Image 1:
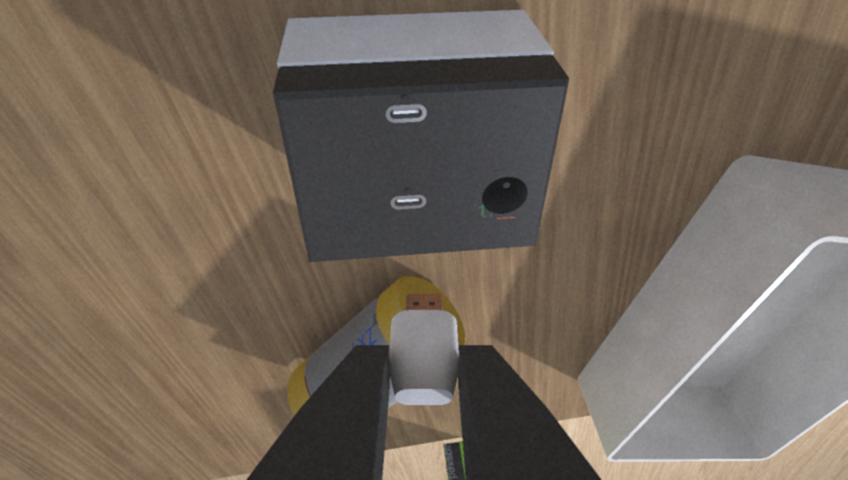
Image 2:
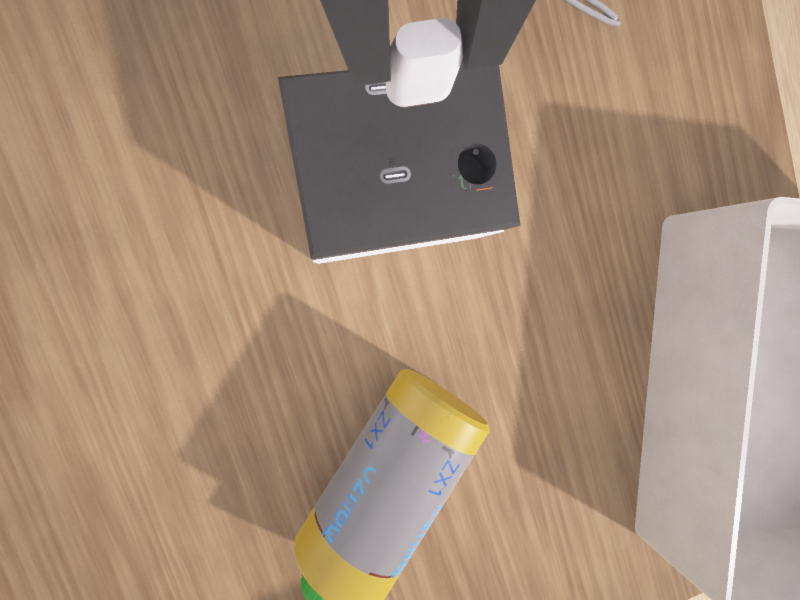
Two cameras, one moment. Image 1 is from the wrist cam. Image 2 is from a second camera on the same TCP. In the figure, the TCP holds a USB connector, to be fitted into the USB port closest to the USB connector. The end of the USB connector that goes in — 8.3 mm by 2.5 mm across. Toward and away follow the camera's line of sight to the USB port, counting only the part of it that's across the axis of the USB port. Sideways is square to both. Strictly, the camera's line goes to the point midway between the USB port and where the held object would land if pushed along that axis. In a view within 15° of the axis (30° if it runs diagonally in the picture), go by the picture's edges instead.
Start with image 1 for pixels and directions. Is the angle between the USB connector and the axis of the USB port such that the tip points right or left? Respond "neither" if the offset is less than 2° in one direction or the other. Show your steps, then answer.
Tip at (424, 296)
20 mm back along its center line: (424, 370)
If it were straight, that would be at (434, 370)
The difference has a component of 10.3 px left
At about 4.92 px/mm, that's 10.3 / 4.92 = 2.1 mm
Its back end leans asin(2.1 / 20) = 6° that way, so its tip points right
Final answer: Right
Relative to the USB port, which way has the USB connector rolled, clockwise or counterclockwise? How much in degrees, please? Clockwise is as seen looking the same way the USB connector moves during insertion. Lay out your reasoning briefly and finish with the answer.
Across its tip, its midline runs from (406, 296) to (441, 296)
Matched to the USB port, that would run from (406, 296) to (441, 296)
So it's rolled about 0°
Final answer: 0°
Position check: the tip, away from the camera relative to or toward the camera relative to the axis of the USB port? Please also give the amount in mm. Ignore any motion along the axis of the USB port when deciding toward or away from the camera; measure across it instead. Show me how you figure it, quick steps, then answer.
Image 1: tip at (424, 296), USB port at (408, 202)
Image 2: tip at (416, 100), USB port at (395, 175)
Let g be the gap along the axis, d the offset away from image 1's camera, and s the offset to the right in image 1
s ≈ 0.7 mm
In image 1 it looks 22.1 mm out along the axis: 0.62 g + 0.78 d = 22.1
In image 2 it looks 17.0 mm out along the axis: 0.27 g - 0.7 d + 0.67 s = 17.0
Solving: g = 44.0 mm, d = -6.6 mm
Final answer: Toward, 6.6 mm
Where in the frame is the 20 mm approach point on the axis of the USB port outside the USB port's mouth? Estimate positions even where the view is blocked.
(414, 247)
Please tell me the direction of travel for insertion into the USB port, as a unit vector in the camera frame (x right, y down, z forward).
[-0.10, -0.67, 0.73]
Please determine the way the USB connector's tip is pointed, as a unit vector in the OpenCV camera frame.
[0.00, -0.68, 0.74]
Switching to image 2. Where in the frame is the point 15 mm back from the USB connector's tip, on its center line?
(422, 69)
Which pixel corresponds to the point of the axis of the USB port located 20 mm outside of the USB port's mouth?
(404, 158)
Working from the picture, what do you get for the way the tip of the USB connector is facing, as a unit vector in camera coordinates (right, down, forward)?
[-0.04, -0.09, 1.00]
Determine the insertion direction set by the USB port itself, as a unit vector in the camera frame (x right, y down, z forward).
[-0.14, -0.07, 0.99]
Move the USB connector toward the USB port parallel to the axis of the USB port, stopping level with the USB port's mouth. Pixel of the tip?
(392, 154)
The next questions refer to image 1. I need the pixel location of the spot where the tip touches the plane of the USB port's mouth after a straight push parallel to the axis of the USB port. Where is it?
(408, 183)
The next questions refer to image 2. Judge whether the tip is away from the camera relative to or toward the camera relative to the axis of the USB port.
Away
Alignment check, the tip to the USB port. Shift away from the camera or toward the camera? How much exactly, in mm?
Toward, 5.6 mm
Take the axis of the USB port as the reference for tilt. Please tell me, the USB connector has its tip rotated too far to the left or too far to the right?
Too far to the right.
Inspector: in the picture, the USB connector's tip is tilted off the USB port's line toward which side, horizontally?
Right
